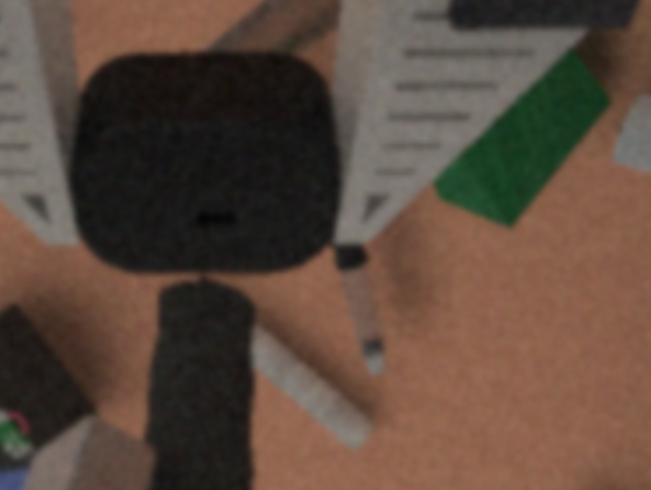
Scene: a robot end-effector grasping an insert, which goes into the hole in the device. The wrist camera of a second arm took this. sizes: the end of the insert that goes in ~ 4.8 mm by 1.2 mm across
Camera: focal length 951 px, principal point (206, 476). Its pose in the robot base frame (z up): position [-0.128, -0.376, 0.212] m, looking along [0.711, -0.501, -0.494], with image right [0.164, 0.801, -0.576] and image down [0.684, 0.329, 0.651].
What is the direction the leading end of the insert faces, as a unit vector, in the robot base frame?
[-0.05, -0.54, -0.84]
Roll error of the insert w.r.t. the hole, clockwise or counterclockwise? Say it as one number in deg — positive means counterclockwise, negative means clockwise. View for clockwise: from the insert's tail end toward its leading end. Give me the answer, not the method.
-11
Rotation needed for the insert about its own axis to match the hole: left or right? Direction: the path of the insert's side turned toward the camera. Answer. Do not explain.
Left
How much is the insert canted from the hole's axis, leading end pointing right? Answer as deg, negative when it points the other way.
2
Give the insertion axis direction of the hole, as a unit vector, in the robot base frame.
[-0.14, -0.56, -0.82]
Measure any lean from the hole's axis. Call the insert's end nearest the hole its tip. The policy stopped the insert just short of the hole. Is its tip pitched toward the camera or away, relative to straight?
Its tip is pitched away from the camera.
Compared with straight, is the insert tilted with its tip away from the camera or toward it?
It's tilted with its tip away from the camera.
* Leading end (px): (208, 279)
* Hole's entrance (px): (217, 220)
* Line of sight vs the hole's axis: 39°
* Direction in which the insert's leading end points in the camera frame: [0.04, -0.76, 0.65]
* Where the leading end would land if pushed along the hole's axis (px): (208, 227)
